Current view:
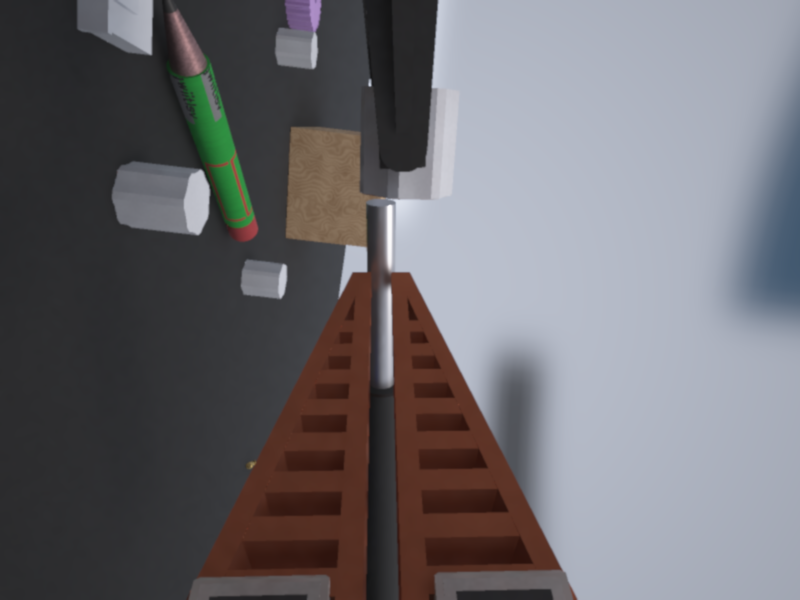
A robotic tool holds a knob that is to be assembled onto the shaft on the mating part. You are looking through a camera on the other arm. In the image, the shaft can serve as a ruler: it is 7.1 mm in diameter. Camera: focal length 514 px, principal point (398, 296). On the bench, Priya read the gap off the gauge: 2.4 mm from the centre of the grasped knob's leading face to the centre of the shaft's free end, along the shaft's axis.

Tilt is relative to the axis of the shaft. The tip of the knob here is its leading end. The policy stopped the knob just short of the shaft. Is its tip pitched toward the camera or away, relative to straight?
Its tip is pitched toward the camera.
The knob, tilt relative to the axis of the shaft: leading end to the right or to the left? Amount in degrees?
2° left
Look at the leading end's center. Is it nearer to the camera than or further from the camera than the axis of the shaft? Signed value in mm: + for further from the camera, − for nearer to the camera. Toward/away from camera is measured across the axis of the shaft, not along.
0.1
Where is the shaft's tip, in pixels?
(381, 202)
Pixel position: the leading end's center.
(405, 192)
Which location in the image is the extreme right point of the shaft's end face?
(395, 202)
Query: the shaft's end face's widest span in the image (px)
30
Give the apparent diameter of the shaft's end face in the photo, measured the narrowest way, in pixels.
8
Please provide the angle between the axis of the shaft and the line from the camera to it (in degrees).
76
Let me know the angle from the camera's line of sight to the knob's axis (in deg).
82
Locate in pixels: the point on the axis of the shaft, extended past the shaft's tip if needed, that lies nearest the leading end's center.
(380, 192)
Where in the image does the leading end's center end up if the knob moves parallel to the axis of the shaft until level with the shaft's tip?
(404, 202)
